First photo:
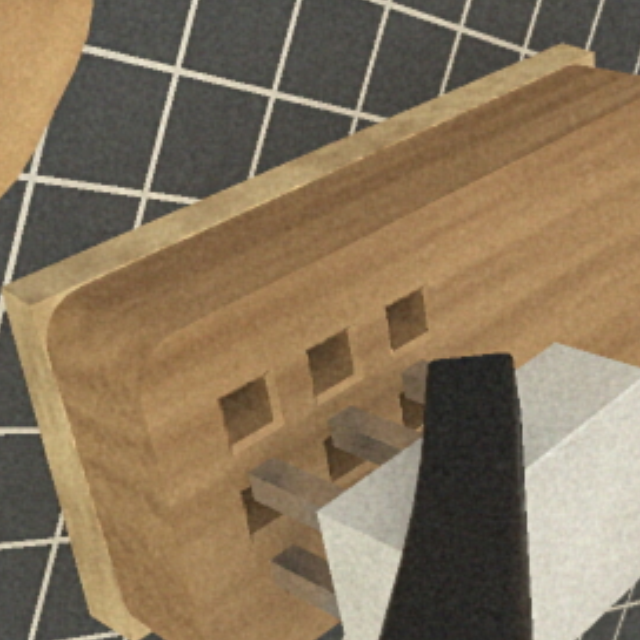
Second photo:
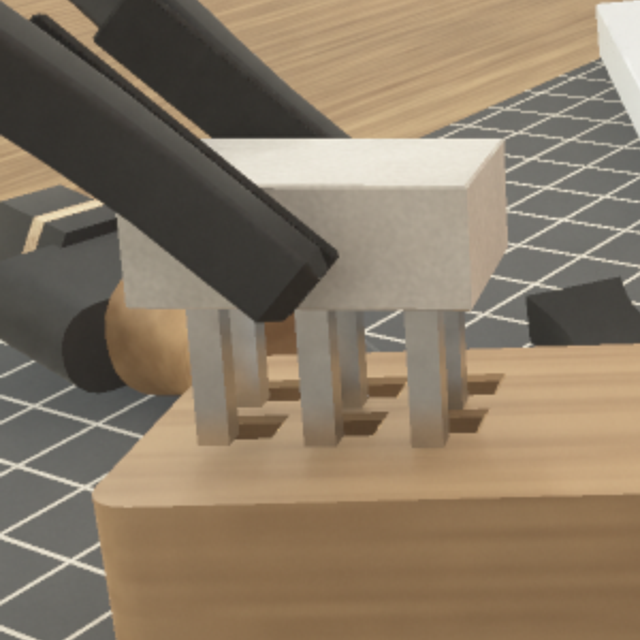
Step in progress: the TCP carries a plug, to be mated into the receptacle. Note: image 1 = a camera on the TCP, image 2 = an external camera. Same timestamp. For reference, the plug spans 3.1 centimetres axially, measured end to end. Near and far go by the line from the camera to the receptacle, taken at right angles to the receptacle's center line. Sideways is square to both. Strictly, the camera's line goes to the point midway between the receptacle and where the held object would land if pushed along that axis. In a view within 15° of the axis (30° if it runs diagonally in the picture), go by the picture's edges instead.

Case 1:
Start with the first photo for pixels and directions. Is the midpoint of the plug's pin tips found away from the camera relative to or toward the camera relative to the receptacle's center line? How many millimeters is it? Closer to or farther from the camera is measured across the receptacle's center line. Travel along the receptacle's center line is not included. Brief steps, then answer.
The first photo: leading end at x=351, y=468, receptacle at x=343, y=409
The second photo: leading end at x=337, y=421, receptacle at x=363, y=405
Let g be the gap along the axis, d the offset away from the first photo's camera, and s the offset downward in the first photo
s ≈ 5.8 mm
In the first photo it looks 3.8 mm out along the axis: 0.72 g + 0.69 d - 0.02 s = 3.8
In the second photo it looks -1.5 mm out along the axis: 0.94 g - 0.31 d - 0.15 s = -1.5
Solving: g = 0.9 mm, d = 4.7 mm
Answer: Away, 4.7 mm
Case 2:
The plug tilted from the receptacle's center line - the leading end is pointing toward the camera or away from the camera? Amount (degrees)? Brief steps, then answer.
If it were straight, the plug would be seen about 47° from end-on
It's seen about 48° from end-on
Its rear end leans 48 - 47 = 1° away from the camera, so its leading end points toward the camera
Answer: Toward, 1°
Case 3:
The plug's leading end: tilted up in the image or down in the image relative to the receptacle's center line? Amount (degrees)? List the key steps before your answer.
Leading end at x=351, y=468
30 mm back along its center line: x=551, y=554
If it were straight, that would be at x=543, y=565
The difference has a component of 13.5 px up in the image
At about 9.81 px/mm, that's 13.5 / 9.81 = 1.4 mm
Its rear end leans asin(1.4 / 30) = 3° that way, so its leading end points down in the image
Answer: Down, 3°
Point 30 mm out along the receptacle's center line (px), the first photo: x=538, y=499
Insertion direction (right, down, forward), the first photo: [-0.72, -0.26, 0.64]
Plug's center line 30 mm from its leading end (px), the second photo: x=320, y=166
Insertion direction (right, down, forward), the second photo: [0.05, 0.96, 0.28]
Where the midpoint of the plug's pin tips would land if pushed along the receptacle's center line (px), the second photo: x=338, y=428
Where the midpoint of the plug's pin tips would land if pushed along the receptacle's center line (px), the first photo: x=346, y=465
